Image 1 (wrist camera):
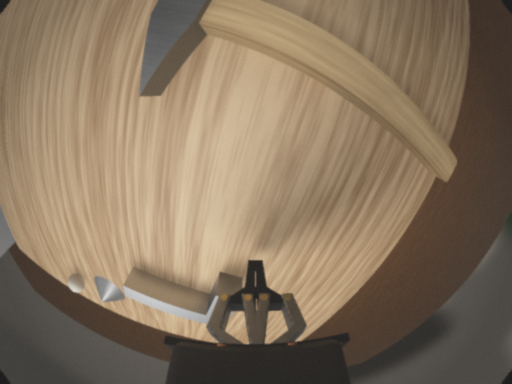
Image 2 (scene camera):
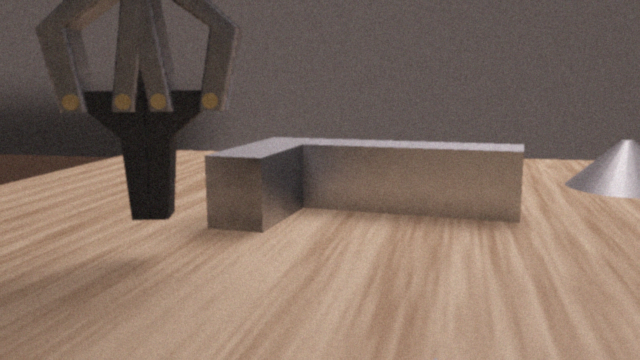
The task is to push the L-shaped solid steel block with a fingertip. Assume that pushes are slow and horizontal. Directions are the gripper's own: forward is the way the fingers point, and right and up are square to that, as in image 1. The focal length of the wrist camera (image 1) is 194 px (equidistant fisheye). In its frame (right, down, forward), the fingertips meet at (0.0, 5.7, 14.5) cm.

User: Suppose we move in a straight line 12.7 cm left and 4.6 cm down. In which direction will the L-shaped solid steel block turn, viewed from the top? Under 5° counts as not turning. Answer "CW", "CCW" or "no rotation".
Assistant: CCW

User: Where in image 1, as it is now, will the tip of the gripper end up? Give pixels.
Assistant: (138, 285)
